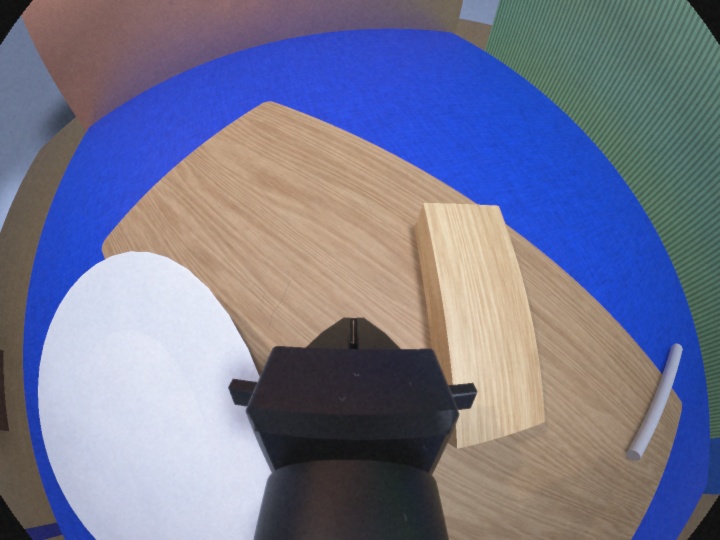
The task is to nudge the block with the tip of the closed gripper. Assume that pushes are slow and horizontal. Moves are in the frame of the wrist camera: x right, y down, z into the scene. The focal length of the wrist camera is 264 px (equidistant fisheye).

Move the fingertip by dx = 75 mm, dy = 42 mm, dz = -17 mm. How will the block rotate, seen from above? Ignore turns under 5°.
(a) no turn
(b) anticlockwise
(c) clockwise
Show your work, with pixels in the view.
The push goes from [353, 326] to [493, 402].
In the view, it goes mostly right.
The center of mass is at [479, 315].
The push's line passes below the center of mass.
Pushing right, below the center of mass, turns it counterclockwise.
Answer: b

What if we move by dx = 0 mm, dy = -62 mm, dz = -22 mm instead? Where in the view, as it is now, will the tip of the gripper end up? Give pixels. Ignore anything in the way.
[352, 192]
